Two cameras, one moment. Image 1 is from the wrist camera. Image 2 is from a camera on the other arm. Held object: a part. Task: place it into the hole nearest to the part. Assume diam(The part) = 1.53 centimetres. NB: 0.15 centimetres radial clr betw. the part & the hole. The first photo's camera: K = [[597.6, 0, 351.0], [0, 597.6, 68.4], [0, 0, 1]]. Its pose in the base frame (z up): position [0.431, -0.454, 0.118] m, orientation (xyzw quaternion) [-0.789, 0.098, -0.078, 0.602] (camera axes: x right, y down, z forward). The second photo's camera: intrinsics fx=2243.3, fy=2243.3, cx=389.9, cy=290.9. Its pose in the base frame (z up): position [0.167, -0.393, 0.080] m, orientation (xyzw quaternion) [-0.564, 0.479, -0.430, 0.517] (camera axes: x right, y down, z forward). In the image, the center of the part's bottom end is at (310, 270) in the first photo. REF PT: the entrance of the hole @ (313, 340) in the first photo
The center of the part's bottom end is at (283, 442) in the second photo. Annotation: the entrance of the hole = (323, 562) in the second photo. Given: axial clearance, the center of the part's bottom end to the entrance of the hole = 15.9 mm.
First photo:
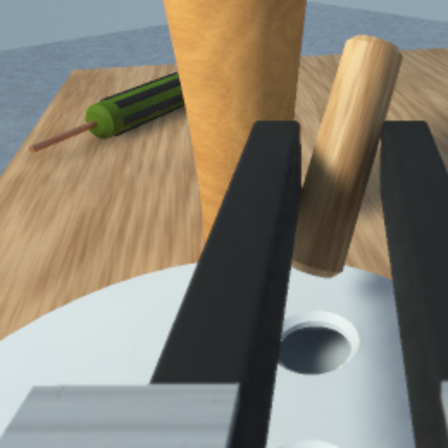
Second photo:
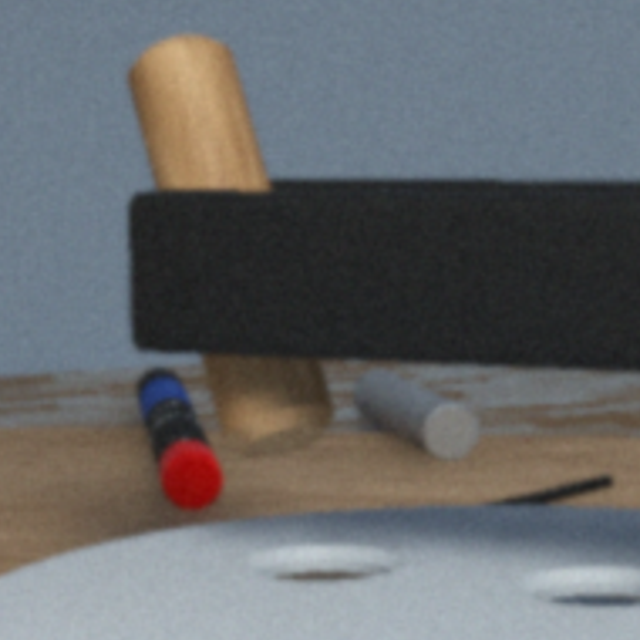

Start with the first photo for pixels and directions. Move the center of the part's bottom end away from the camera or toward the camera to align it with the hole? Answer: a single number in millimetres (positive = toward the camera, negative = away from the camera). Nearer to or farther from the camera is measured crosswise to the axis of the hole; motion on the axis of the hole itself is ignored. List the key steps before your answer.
The first photo: tip at (310, 270), hole at (313, 340)
The second photo: tip at (283, 442), hole at (323, 562)
Let g be the gap along the axis, d the offset away from the first photo's camera, and s the offset to the right in the first photo
s ≈ -0.7 mm
In the first photo it looks 15.5 mm out along the axis: 0.77 g + 0.64 d = 15.5
In the second photo it looks -5.0 mm across the axis (right is positive): -0.93 d + 0.37 s = -5.0
Solving: g = 15.9 mm, d = 5.1 mm
Answer: +5.1
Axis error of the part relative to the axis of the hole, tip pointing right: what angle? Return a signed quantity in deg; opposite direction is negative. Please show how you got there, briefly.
Tip at (310, 270)
50 mm back along its center line: (367, 75)
If it were straight, that would be at (307, 71)
The difference has a component of 64.2 px right
At about 4.19 px/mm, that's 64.2 / 4.19 = 15.3 mm
Its tail end leans asin(15.3 / 50) = 18° that way, so its tip points left
Answer: -18
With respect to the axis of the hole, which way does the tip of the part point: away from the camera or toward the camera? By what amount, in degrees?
toward, 24°
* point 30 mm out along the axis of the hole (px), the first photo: (312, 229)
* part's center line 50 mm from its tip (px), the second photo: (192, 110)
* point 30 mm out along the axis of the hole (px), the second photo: (320, 336)
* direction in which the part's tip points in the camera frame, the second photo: [0.27, 0.90, -0.34]
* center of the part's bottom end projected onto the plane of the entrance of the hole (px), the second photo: (285, 560)
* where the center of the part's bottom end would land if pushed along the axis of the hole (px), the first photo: (311, 326)
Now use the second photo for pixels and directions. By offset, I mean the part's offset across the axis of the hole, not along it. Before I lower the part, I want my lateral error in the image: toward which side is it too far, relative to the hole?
The left.
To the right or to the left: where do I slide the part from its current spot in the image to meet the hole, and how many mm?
To the right, 5.0 mm
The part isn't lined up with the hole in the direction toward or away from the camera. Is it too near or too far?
Too far
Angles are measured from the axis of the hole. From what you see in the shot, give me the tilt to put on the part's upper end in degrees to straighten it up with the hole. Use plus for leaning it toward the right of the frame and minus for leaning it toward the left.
14°
